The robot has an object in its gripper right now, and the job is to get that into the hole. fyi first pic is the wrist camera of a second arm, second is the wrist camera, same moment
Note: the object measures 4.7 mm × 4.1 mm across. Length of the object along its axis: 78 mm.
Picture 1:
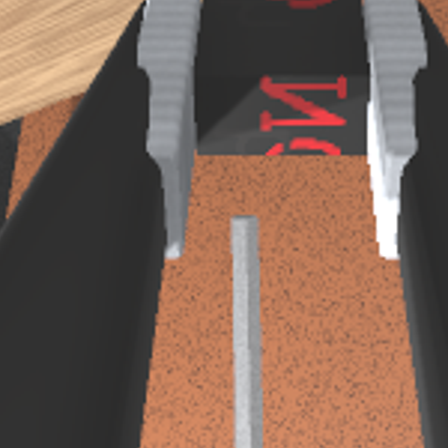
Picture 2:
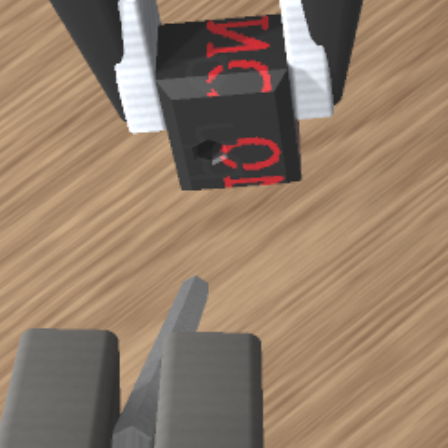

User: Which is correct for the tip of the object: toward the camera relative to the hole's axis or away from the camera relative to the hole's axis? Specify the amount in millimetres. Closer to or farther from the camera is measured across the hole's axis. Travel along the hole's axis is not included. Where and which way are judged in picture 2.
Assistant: 1 mm away
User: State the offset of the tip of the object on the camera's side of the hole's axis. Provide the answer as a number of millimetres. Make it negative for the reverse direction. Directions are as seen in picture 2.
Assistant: -1
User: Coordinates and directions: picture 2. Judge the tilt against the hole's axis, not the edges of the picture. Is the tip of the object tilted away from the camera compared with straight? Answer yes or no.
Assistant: yes
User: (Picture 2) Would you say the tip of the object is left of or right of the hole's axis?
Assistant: left
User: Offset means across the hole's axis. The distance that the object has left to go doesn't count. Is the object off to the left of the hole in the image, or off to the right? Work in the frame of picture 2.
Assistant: It's off to the left.
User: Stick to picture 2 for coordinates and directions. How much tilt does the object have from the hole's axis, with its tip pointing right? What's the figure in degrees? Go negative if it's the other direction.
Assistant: 4
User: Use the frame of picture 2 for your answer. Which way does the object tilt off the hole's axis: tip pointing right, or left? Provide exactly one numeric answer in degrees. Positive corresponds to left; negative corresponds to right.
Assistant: -4
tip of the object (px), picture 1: x=244, y=216
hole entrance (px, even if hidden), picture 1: x=254, y=81
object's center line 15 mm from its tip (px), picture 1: x=246, y=320
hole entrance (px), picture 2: x=209, y=152
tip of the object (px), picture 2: x=195, y=289
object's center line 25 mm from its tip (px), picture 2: x=180, y=325
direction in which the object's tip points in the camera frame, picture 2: [0.05, -0.09, 0.99]
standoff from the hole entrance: 29 mm
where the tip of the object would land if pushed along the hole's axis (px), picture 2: x=199, y=154
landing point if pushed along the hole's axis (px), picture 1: x=241, y=80
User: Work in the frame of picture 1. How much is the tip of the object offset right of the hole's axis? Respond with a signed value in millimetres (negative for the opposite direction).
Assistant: -2
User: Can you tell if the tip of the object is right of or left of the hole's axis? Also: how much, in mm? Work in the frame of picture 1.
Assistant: 2 mm left
